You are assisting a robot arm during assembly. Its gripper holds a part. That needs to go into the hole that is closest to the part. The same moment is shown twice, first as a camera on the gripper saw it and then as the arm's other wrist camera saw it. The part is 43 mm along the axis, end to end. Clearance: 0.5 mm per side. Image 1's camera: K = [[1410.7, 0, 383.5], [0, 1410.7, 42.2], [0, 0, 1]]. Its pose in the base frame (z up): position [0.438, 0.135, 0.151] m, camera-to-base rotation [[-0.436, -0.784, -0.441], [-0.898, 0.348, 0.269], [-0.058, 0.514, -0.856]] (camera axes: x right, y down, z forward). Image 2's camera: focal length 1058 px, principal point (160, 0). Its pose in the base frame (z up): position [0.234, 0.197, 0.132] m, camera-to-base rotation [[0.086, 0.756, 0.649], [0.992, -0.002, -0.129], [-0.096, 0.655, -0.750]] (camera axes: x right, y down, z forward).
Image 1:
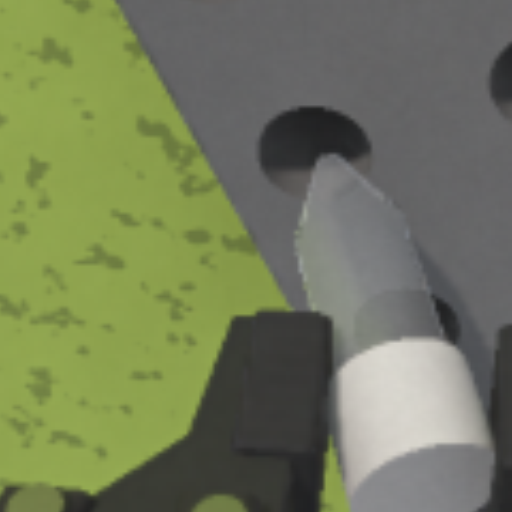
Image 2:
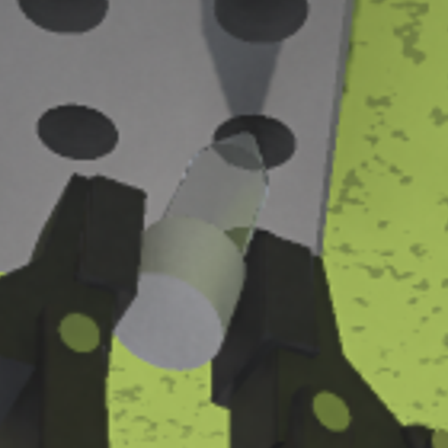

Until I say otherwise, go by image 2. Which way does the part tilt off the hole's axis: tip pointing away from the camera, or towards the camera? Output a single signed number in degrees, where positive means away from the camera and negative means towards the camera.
16
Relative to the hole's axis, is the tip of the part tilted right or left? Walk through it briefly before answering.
Tip at (246, 140)
30 mm back along its center line: (192, 258)
If it were straight, that would be at (238, 308)
The difference has a component of 46.7 px left
At about 7.54 px/mm, that's 46.7 / 7.54 = 6.2 mm
Its rear end leans asin(6.2 / 30) = 12° that way, so its tip points right
Answer: right
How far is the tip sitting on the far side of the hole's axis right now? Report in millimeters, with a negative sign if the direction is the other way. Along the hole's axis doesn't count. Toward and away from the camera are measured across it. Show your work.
Image 2: tip at (246, 140), hole at (254, 143)
Image 1: tip at (328, 163), hole at (314, 154)
Let g be the gap along the axis, d the offset away from image 2's camera, and s the offset to the right in image 2
s ≈ -1.3 mm
In image 2 it looks -0.3 mm out along the axis: 0.75 g + 0.66 d = -0.3
In image 1 it looks 0.7 mm out along the axis: 0.59 g - 0.69 d + 0.43 s = 0.7
Solving: g = 0.7 mm, d = -1.2 mm
Answer: -1.2
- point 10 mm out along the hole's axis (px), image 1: (305, 208)
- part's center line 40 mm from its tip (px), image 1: (419, 465)
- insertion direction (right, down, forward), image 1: [0.06, -0.51, 0.86]
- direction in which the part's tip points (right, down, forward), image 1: [-0.24, -0.64, 0.73]
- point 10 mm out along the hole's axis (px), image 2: (252, 193)
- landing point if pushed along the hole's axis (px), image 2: (246, 137)
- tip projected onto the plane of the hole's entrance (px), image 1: (329, 160)
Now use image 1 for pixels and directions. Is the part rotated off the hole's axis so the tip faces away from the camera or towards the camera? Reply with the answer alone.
towards
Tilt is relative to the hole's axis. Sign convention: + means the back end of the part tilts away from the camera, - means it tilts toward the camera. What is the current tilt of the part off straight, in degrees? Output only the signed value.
+8
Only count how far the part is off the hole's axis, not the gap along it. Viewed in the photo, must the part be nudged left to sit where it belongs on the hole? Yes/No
Yes
